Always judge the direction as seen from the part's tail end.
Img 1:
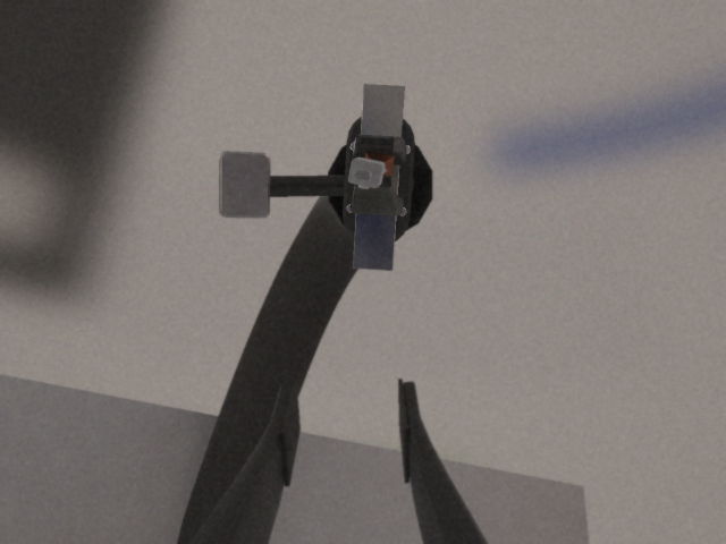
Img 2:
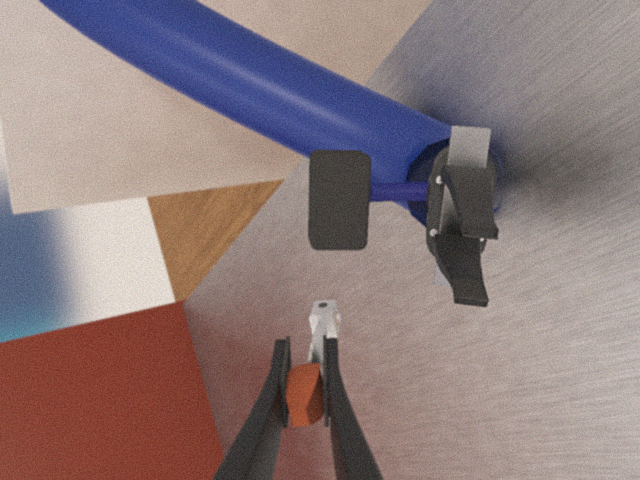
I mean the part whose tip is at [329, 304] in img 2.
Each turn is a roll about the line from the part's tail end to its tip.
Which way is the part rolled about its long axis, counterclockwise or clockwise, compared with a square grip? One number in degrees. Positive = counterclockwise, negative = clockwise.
+9
